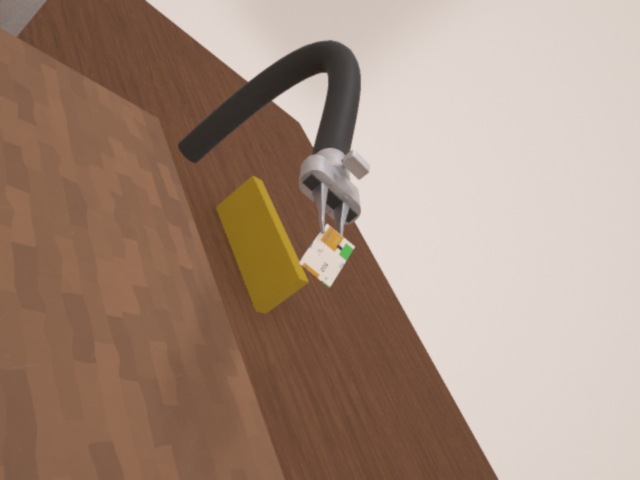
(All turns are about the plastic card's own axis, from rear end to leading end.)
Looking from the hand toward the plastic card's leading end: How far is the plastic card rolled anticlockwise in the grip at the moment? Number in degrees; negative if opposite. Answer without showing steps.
-13
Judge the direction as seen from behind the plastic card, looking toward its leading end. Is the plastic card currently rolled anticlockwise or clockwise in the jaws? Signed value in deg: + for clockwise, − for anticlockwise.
13
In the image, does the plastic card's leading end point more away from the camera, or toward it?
toward
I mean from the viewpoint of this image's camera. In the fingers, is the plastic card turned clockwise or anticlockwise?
anticlockwise
